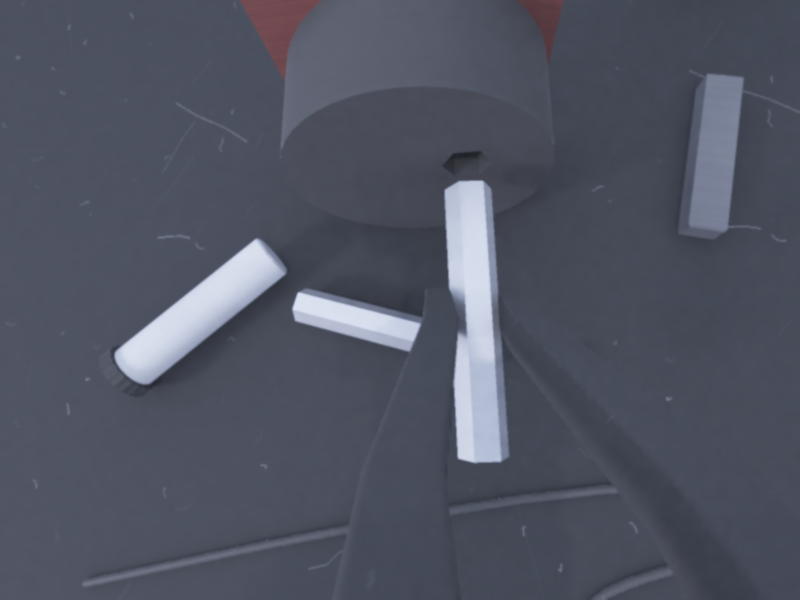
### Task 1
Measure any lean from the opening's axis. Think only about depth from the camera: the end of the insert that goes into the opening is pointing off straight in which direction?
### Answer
Toward the camera
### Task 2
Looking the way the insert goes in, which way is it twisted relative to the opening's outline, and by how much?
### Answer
Clockwise, 8°
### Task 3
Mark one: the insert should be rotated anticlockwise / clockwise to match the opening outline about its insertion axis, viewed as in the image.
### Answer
anticlockwise
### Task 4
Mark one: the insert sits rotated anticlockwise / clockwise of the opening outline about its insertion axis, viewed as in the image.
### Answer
clockwise
